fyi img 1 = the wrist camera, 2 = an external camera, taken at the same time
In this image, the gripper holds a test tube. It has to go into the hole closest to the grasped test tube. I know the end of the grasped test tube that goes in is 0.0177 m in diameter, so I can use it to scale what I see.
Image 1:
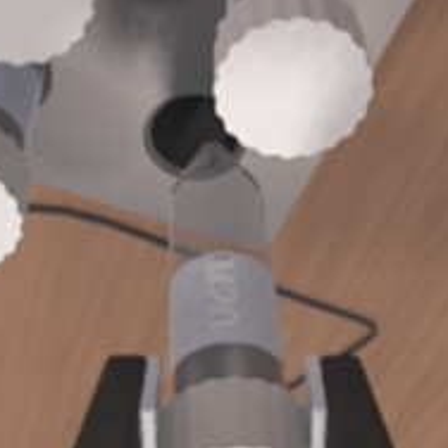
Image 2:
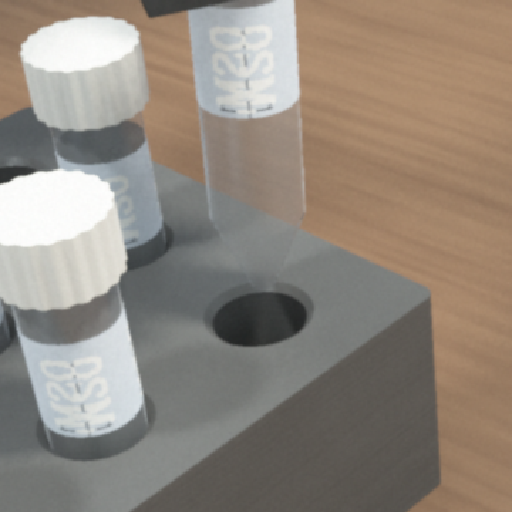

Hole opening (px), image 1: x=195, y=138
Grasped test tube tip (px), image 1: x=212, y=150
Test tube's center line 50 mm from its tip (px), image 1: x=225, y=337
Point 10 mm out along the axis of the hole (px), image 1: x=194, y=167
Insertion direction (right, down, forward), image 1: [-0.01, -0.72, 0.70]
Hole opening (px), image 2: x=258, y=313
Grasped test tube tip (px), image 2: x=263, y=283
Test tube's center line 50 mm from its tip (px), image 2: x=243, y=36
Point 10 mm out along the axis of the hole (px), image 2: x=252, y=269
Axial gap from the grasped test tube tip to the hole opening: 4.4 mm
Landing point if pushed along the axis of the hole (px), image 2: x=266, y=302
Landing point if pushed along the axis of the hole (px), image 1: x=212, y=138
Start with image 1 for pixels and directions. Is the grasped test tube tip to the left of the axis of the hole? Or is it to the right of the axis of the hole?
Right
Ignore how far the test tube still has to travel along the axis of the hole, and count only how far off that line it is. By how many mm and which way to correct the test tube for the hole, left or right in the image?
3.5 mm left
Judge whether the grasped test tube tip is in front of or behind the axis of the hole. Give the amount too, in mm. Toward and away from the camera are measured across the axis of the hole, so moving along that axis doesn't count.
In front, 0.1 mm
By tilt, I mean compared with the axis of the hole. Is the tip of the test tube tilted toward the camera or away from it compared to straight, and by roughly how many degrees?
Toward the camera, 2.0°
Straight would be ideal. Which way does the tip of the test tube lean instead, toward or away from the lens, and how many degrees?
Toward the lens, 2.0°
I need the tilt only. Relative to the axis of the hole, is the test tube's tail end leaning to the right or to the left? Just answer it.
Right
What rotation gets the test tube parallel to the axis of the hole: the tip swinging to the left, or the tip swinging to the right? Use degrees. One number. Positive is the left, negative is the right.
-2.5
